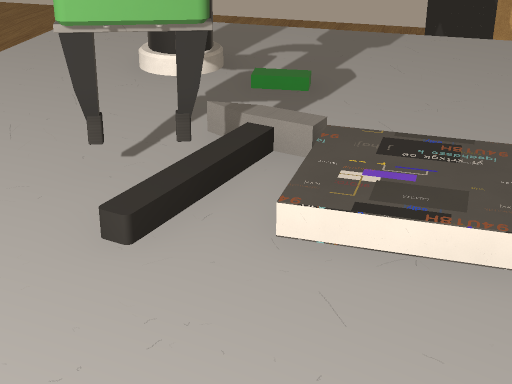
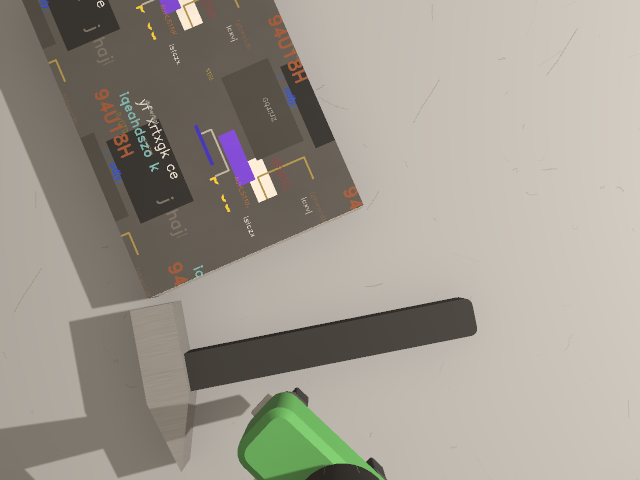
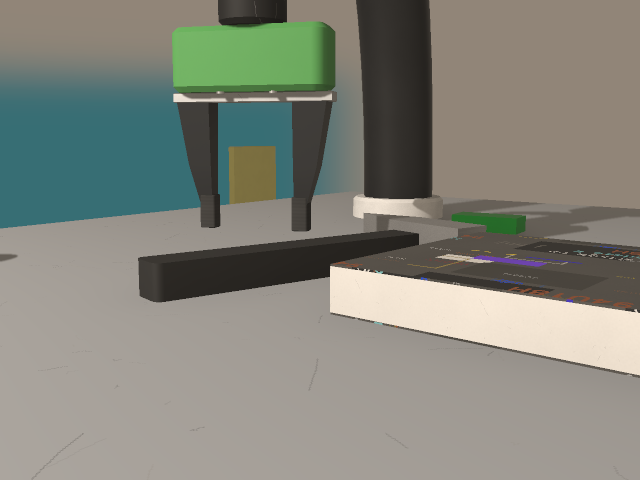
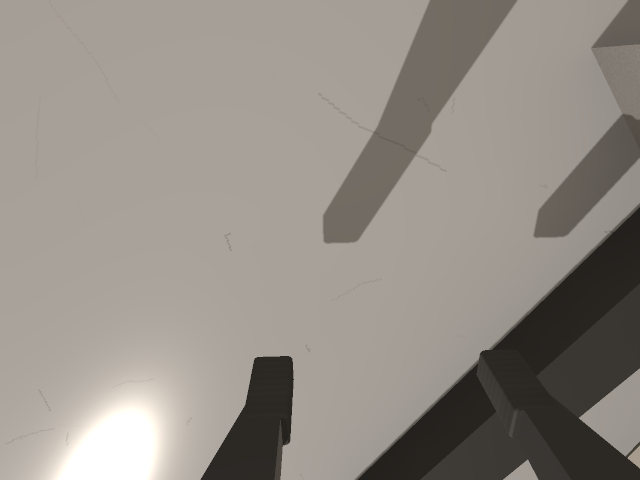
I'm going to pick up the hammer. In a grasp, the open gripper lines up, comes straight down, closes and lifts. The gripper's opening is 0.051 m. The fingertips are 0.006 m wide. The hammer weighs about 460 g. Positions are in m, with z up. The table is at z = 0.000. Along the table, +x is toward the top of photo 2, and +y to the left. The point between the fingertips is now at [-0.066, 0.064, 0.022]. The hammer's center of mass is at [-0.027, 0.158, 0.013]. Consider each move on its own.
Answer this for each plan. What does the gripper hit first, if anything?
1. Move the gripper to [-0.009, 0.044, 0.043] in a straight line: Nothing
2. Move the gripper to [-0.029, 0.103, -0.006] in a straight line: The hammer
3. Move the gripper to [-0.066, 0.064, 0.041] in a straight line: Nothing
